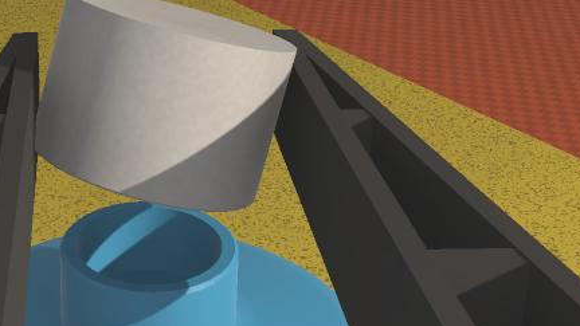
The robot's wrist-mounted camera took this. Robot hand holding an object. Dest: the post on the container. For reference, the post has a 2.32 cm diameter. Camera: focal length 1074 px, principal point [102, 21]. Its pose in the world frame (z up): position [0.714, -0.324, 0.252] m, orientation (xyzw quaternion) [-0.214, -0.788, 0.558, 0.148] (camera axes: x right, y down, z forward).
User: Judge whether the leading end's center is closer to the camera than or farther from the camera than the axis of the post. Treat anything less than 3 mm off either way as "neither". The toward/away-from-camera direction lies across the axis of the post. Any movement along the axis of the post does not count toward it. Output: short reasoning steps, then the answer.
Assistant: Leading end at [142, 167], post at [148, 243]
Gap along the axis ≈ 11.4 mm
Pushed straight on, it lands at [141, 246]
Its miss has a component of 3.3 px closer to the camera
Scale that way ≈ 4.08 px/mm
Offset = 3.3 / 4.08 = 0.8 mm
Answer: neither
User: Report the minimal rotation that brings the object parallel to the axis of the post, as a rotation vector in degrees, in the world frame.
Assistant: [-2, 18, 0]
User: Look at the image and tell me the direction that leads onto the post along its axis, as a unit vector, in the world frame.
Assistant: [0.00, 0.00, -1.00]
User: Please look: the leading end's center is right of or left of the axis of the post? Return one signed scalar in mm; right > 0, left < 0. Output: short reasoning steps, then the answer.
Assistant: Leading end at [142, 167], post at [148, 243]
Gap along the axis ≈ 11.4 mm
Pushed straight on, it lands at [141, 246]
Its miss has a component of 7.2 px left
Scale that way ≈ 7.72 px/mm
Offset = 7.2 / 7.72 = 0.9 mm
Answer: -0.9
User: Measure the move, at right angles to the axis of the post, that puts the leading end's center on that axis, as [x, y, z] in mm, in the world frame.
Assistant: [-1.2, -0.2, 0.0]
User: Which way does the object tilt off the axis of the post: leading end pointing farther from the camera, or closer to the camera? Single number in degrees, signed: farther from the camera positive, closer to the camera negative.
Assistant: -12
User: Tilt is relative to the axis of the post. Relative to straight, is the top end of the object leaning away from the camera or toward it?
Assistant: It leans 12 degrees away from the camera.
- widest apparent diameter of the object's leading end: 231 px
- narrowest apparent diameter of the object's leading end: 59 px
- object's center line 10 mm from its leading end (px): [162, 92]
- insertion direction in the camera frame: [0.01, 0.94, 0.33]
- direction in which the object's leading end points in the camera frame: [-0.24, 0.96, 0.13]
